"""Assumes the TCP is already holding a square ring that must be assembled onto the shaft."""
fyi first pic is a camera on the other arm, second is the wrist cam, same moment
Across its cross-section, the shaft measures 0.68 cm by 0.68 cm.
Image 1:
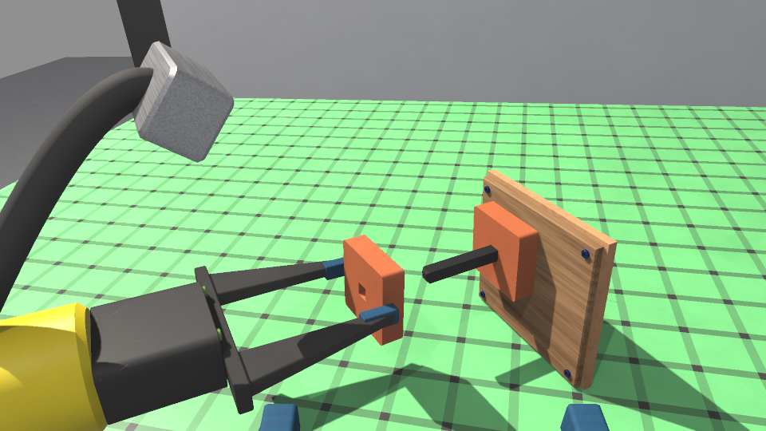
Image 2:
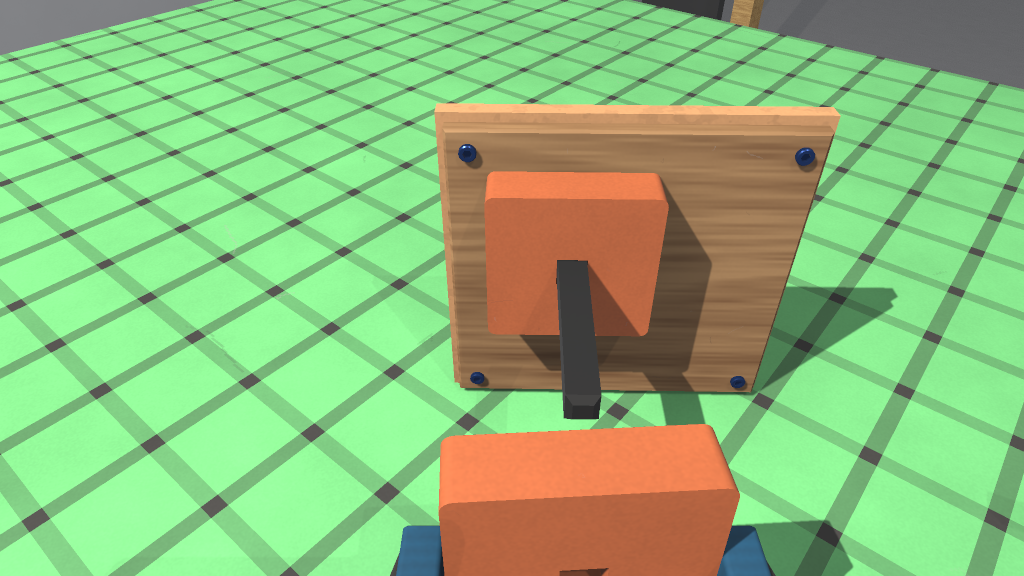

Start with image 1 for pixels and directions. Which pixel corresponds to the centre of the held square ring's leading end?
x=383, y=285
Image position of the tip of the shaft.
x=424, y=275
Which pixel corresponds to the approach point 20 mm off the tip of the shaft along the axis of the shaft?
x=389, y=287
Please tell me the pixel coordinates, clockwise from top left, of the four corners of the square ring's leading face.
x=363, y=233, x=405, y=270, x=403, y=339, x=364, y=297
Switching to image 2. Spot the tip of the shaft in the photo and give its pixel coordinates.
x=582, y=412
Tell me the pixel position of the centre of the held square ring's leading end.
x=572, y=515
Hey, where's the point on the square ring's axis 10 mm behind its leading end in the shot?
x=581, y=571
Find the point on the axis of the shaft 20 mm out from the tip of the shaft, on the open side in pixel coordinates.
x=590, y=505
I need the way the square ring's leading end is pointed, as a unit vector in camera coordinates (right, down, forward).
[-0.06, -0.57, 0.82]
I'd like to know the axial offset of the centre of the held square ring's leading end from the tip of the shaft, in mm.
22.0 mm
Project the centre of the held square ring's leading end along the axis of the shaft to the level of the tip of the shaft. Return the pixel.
x=566, y=411
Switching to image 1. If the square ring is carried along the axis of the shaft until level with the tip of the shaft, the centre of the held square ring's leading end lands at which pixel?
x=421, y=272
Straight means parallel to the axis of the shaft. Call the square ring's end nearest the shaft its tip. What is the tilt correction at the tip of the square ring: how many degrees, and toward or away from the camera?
6° toward the camera
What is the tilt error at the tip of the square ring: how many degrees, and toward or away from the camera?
6° away from the camera
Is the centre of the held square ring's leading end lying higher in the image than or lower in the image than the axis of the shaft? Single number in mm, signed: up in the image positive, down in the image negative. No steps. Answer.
2.1
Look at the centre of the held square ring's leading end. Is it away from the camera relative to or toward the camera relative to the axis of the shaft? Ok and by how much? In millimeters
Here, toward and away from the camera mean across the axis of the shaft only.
Away, 2.3 mm
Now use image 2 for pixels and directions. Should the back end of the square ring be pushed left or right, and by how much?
Left, 5°
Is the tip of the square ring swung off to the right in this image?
No.
